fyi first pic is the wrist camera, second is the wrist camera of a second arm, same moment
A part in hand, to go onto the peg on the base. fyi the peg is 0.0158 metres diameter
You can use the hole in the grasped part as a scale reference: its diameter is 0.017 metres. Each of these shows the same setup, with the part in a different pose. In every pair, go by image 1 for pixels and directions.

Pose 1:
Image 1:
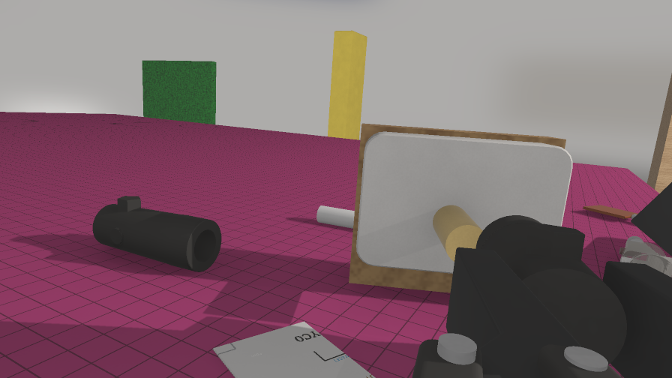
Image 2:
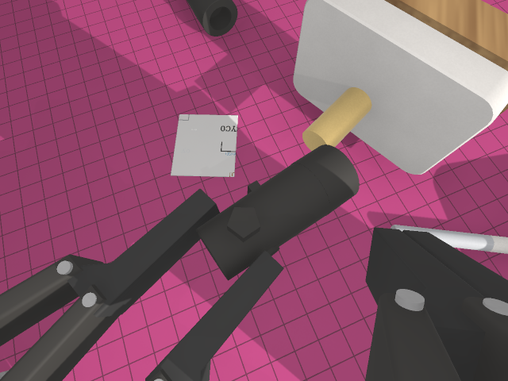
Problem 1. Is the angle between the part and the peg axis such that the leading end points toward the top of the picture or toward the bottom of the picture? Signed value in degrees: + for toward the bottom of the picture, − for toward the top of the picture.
6
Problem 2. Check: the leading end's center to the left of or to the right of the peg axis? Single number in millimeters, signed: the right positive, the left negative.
16
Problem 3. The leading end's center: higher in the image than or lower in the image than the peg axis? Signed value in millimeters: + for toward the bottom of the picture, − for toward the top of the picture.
1
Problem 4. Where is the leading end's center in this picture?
(515, 252)
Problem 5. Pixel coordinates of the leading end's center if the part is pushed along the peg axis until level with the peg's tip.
(511, 248)

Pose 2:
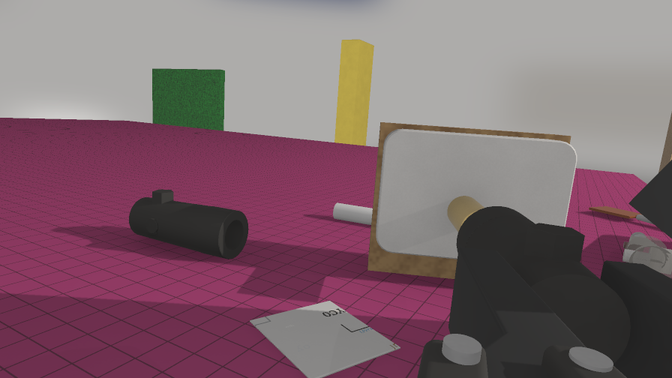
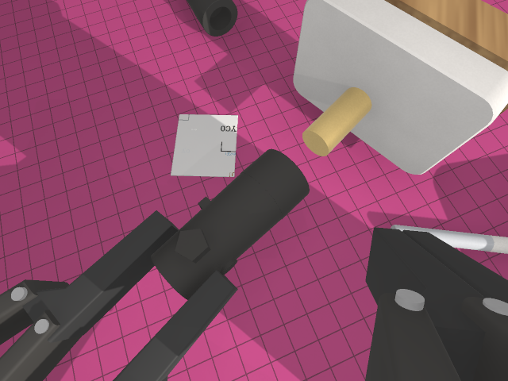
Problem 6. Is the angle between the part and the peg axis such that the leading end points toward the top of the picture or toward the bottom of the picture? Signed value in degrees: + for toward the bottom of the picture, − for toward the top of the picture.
1
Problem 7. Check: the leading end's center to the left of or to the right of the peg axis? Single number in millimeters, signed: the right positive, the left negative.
0
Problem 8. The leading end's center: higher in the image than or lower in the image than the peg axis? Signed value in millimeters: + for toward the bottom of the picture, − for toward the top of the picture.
0
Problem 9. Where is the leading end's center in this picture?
(495, 242)
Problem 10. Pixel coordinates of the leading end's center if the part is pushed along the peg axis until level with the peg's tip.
(481, 228)

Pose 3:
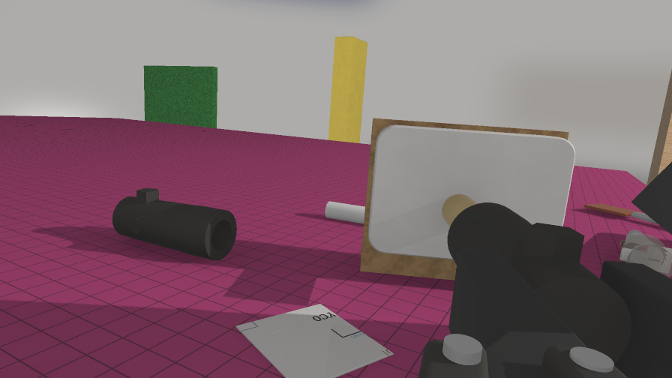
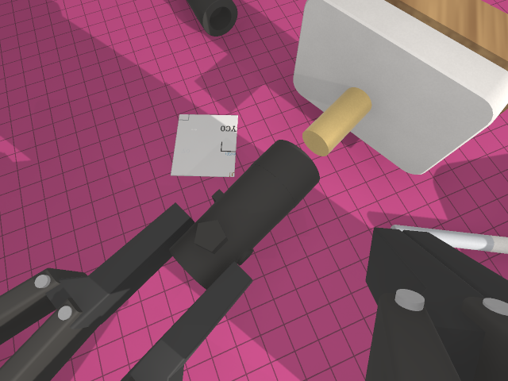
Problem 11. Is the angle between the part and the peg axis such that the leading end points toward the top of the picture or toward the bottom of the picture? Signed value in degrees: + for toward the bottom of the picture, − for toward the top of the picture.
0
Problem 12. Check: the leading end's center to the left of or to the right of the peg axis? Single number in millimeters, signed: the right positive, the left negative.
0
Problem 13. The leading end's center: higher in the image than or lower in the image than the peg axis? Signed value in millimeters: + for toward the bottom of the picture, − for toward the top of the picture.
0
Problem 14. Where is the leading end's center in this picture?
(485, 239)
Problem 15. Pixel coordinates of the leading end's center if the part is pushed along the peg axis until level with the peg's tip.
(476, 229)
